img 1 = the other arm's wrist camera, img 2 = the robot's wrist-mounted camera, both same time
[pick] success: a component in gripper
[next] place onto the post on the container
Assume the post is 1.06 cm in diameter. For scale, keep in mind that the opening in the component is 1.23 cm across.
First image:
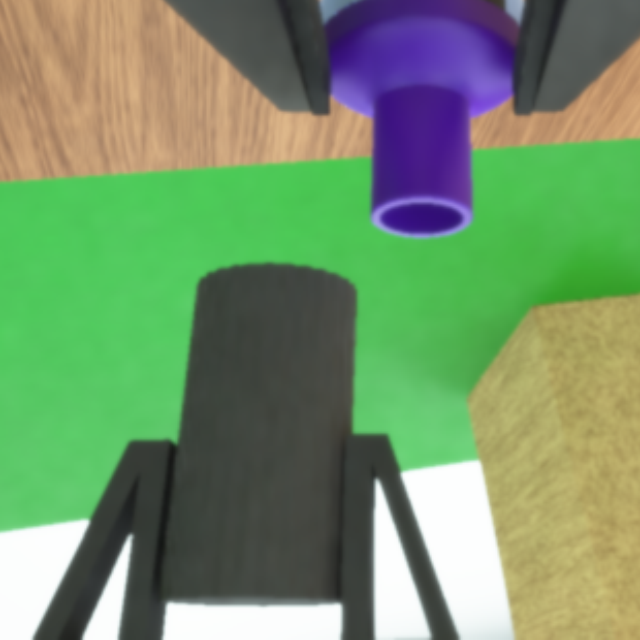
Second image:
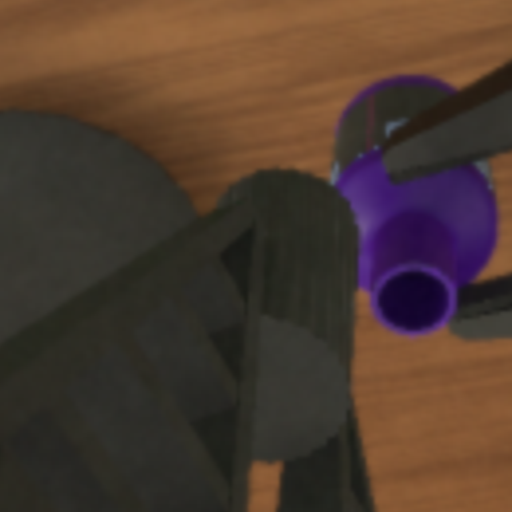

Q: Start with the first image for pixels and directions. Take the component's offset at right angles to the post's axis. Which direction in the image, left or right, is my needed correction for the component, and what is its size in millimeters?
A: Right, 15 mm

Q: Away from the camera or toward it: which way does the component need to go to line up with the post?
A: toward

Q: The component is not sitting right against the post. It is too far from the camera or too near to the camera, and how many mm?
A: Too far from the camera, by 11 mm.

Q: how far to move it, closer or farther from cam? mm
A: closer, 11 mm
